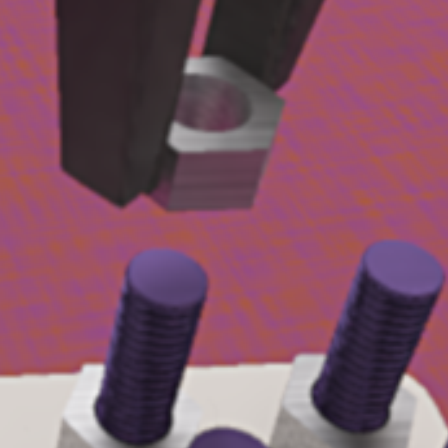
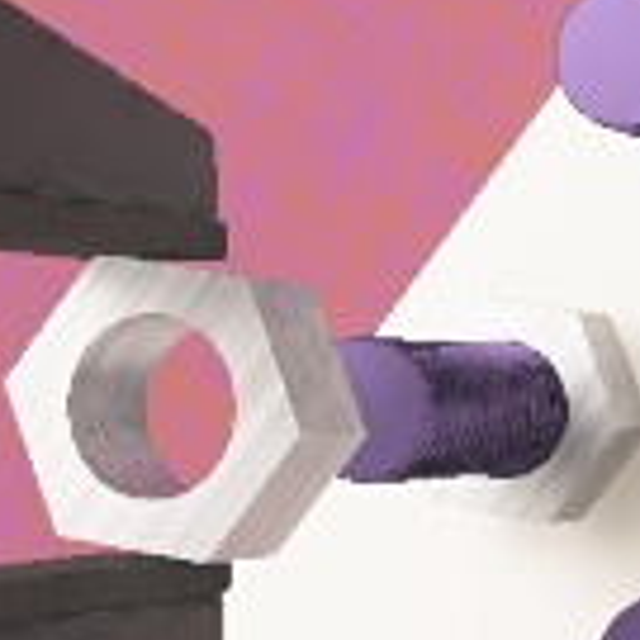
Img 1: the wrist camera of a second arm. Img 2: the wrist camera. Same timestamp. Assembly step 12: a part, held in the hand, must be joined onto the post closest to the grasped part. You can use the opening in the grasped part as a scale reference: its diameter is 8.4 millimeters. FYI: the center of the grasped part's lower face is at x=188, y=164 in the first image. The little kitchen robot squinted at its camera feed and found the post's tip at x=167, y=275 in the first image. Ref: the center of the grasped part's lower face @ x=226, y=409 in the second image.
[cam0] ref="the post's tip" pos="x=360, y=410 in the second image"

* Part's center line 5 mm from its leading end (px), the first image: x=198, y=119
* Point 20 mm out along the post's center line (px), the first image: x=210, y=107
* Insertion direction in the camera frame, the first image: [-0.06, 0.77, 0.64]
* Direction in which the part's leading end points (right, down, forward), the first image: [-0.05, 0.79, 0.61]
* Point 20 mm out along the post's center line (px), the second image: x=168, y=411
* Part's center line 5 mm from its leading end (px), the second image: x=171, y=408
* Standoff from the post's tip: 13.1 mm
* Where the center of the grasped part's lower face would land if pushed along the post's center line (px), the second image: x=347, y=409
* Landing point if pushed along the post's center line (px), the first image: x=161, y=271
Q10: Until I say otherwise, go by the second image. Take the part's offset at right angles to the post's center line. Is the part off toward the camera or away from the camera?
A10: away from the camera
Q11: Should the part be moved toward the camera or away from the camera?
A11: toward the camera
